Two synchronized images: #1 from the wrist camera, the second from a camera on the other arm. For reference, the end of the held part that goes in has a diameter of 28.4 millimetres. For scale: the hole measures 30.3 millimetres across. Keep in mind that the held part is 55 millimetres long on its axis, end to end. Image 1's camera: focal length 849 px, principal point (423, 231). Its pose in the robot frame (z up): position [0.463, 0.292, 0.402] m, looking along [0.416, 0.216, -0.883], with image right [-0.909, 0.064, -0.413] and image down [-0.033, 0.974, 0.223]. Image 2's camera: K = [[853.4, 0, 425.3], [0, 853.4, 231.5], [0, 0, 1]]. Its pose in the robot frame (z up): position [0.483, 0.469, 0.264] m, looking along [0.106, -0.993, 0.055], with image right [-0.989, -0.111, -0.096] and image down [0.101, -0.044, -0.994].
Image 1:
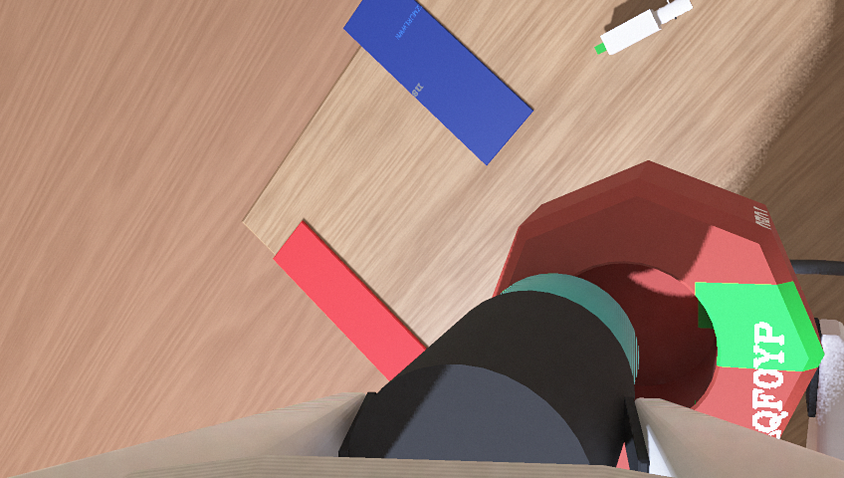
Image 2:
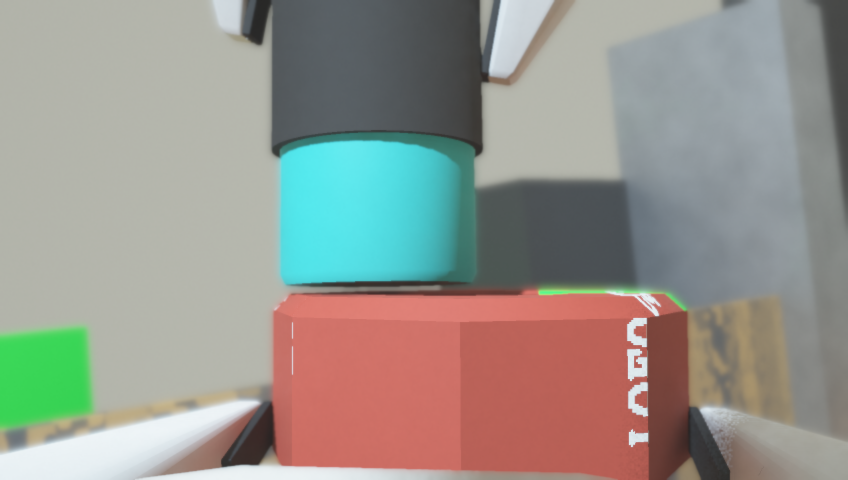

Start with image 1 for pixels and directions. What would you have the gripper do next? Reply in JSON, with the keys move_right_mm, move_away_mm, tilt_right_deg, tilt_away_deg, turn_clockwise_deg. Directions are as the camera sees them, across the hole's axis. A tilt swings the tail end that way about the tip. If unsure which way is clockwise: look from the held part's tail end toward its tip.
{"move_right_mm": 10.6, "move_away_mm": -4.8, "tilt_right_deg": 2, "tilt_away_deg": 2, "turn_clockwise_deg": 0}
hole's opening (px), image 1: (625, 348)
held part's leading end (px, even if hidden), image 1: (558, 349)
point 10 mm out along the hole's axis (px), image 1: (619, 369)
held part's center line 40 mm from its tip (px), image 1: (499, 439)
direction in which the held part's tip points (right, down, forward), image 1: [0.34, -0.17, 0.92]
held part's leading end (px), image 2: (379, 284)
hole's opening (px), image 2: (459, 292)
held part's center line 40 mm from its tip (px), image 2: (376, 16)
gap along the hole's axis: 1 mm
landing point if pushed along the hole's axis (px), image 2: (379, 292)
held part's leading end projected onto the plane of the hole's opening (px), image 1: (559, 347)
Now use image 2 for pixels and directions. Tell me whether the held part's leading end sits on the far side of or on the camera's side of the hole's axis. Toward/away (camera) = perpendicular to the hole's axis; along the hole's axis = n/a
far side
